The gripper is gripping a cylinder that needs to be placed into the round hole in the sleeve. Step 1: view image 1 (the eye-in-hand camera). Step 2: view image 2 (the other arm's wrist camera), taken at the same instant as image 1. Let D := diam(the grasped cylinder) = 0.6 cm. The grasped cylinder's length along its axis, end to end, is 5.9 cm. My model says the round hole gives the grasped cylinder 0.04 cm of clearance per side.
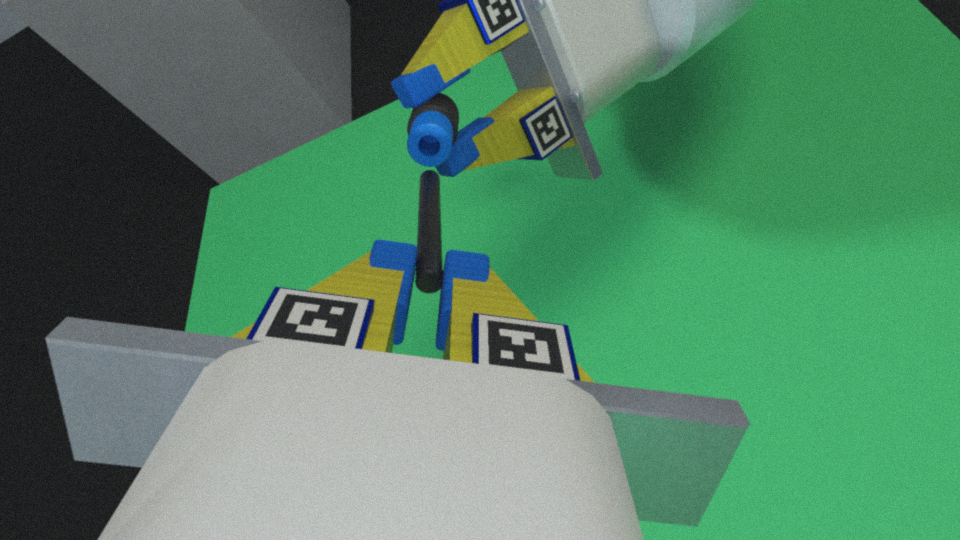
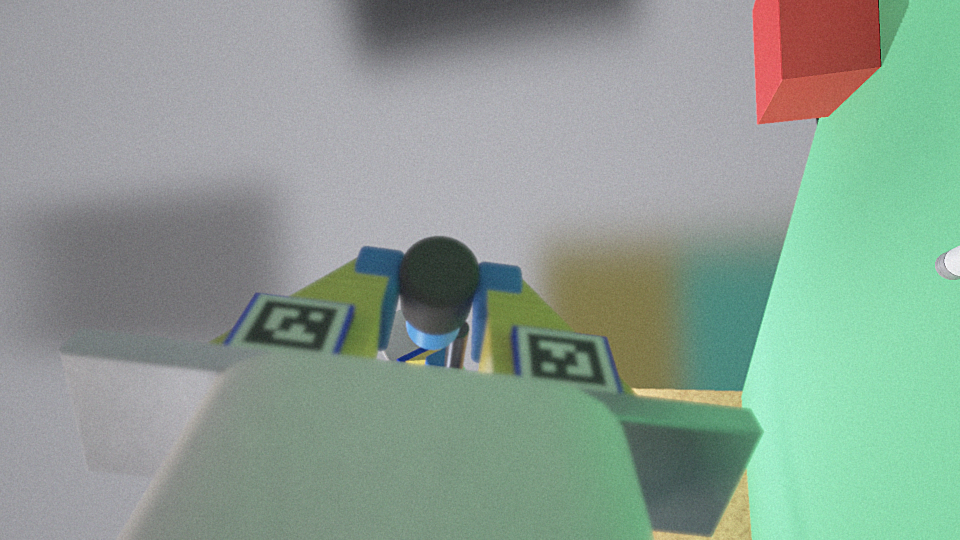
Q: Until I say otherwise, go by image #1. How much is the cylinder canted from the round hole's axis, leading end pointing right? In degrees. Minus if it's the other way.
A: -4
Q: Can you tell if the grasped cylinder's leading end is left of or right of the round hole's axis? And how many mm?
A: Right, 2.1 mm
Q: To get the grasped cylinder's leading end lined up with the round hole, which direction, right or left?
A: Left
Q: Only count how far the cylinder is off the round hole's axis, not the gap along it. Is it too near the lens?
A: No
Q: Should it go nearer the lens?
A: Yes
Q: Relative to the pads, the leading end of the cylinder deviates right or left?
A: Left
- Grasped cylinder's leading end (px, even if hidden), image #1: (429, 178)
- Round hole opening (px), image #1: (429, 145)
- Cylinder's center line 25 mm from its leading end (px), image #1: (429, 214)
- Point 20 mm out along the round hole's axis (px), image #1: (424, 169)
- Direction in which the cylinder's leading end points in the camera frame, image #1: [-0.07, -0.50, 0.86]
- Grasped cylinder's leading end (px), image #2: (458, 327)
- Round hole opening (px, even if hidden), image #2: (433, 324)
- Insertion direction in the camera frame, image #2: [0.11, -0.43, -0.90]
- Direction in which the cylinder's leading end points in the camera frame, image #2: [0.08, -0.48, -0.88]
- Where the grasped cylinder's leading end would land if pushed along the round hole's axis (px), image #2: (461, 317)
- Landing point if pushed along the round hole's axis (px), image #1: (431, 169)
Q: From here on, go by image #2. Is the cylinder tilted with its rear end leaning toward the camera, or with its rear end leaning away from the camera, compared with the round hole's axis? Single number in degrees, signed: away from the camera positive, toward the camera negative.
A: -3
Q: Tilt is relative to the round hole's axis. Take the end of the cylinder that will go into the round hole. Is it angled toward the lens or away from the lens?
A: Away from the lens
